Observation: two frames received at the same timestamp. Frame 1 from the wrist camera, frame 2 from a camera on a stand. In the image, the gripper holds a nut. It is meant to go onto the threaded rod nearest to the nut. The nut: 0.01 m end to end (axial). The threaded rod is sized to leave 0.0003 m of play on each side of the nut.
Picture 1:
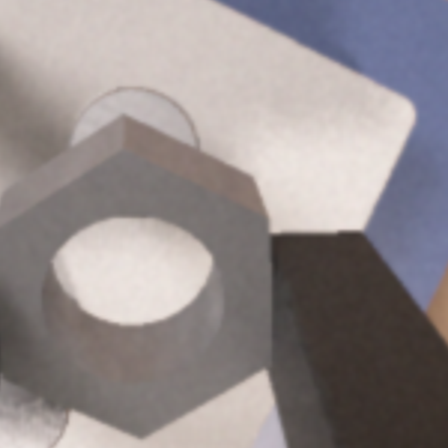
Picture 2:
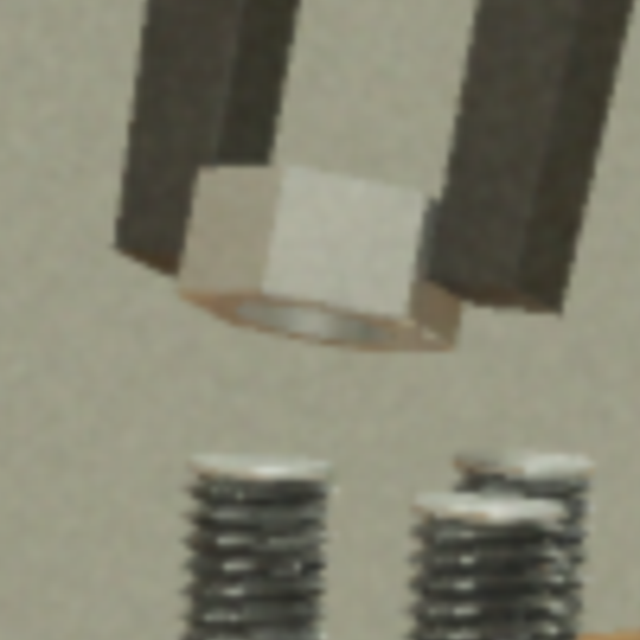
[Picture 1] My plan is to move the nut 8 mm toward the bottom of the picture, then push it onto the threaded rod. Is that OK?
Not yet. That move goes the wrong way. Tilt the nut's back end 15° toward the top of the picture, pivoting on its leading end. Move the nut 8 mm toward the top of the picture. Then guide it straight on.
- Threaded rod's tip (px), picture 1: (133,152)
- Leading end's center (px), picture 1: (132,250)
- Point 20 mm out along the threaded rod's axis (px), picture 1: (136,156)
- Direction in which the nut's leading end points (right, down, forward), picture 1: [0.03, -0.22, 0.98]
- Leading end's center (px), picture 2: (316,324)
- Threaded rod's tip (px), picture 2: (261,461)
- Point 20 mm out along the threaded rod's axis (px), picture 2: (276,202)
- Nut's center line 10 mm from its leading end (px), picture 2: (338,199)
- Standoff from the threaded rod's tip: 10 mm
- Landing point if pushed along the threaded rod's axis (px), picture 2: (308,456)
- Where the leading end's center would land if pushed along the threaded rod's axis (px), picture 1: (131,238)
